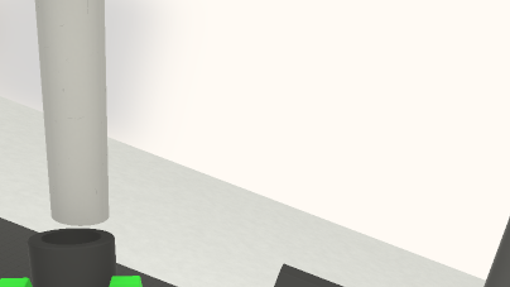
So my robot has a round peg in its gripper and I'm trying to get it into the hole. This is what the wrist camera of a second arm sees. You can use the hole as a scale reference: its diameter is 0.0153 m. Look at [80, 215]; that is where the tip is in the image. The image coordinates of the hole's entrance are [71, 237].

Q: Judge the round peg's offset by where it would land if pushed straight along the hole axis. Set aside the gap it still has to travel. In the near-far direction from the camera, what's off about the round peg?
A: It's too far from the camera.

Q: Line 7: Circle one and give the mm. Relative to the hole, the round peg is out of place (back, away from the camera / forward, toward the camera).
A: Back, away from the camera, 5.8 mm

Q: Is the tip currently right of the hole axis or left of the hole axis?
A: Right

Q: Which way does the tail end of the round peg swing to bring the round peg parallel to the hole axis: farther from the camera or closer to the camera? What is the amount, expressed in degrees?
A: 9 degrees farther

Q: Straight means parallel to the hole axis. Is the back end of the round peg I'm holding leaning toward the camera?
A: Yes.

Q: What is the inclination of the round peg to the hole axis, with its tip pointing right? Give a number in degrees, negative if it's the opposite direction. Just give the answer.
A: -2

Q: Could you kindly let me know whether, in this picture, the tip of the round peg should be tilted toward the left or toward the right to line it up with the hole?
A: The tip should be tilted toward the right.
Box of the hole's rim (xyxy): [40, 230, 102, 244]
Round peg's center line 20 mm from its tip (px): [77, 140]
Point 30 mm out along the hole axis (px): [60, 116]
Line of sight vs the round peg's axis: 69 degrees
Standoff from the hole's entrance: 4.4 mm
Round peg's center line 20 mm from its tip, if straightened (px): [74, 138]
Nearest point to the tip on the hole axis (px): [70, 220]
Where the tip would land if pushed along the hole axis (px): [81, 231]
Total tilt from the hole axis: 9 degrees
